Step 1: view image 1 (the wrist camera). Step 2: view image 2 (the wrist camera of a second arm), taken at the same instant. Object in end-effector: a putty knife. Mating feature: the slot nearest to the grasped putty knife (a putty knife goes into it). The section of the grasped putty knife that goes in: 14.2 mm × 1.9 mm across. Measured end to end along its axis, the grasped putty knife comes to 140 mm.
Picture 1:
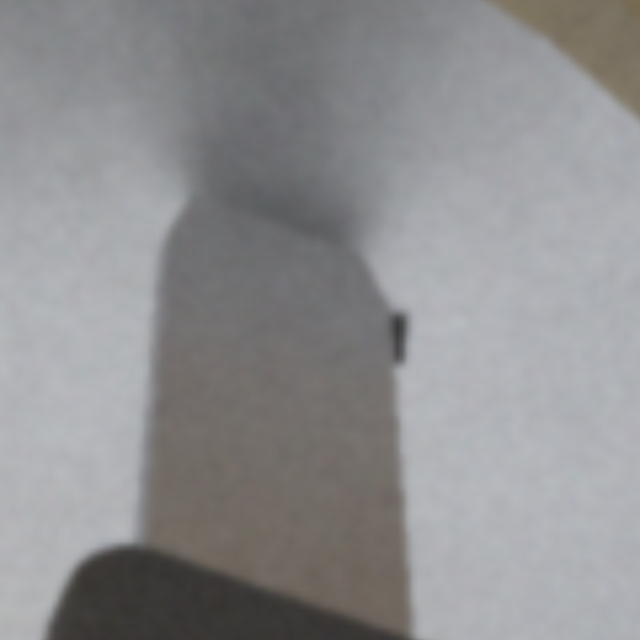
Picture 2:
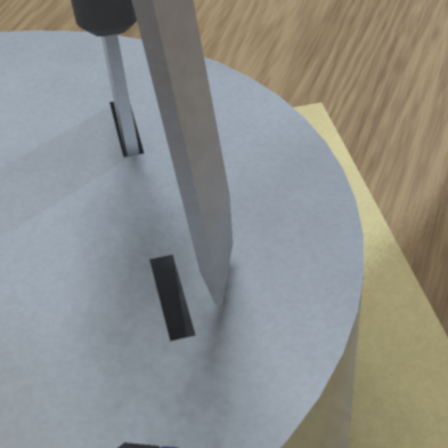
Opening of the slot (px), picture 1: [281, 338]
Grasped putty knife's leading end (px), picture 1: [275, 231]
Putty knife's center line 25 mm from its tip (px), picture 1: [274, 401]
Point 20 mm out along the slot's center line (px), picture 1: [283, 452]
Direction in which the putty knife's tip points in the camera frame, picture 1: [0.00, -0.40, 0.92]
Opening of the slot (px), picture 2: [171, 295]
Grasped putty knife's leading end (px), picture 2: [224, 273]
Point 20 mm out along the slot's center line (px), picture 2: [151, 182]
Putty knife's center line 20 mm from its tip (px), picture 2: [199, 158]
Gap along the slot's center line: 2 mm
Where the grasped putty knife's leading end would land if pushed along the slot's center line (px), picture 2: [225, 282]
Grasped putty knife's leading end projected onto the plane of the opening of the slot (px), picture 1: [275, 222]
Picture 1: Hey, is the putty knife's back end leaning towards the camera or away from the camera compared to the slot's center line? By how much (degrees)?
5° away
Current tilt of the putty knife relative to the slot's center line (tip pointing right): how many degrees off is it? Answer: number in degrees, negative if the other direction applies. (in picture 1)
0
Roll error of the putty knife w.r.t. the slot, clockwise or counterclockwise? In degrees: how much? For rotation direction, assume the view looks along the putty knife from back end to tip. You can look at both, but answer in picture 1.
21° clockwise
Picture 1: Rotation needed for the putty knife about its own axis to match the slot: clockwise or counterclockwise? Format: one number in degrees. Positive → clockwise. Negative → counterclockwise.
-21
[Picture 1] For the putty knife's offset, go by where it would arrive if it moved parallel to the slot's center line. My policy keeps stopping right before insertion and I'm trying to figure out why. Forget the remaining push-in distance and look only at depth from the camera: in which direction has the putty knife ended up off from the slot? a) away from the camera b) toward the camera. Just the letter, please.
b
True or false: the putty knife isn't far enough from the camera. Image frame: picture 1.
True
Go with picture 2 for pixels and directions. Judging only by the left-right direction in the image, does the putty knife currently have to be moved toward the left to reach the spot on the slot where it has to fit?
Yes
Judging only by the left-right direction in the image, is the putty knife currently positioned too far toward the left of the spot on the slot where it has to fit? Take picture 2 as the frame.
No
